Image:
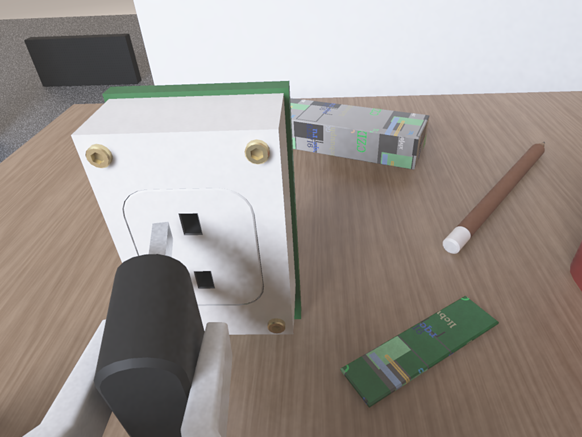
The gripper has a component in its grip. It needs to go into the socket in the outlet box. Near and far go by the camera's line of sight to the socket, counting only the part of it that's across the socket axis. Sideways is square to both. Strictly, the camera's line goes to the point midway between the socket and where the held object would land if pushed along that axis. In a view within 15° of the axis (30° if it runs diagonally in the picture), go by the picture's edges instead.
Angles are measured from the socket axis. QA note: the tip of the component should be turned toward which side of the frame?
Right
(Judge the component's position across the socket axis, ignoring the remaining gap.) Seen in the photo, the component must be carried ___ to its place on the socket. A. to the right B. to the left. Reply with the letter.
A
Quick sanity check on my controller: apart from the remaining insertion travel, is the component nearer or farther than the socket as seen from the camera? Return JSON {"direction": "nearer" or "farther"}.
{"direction": "nearer"}
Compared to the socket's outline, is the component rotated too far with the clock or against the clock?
with
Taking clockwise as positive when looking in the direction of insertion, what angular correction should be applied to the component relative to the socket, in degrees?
-2.4°
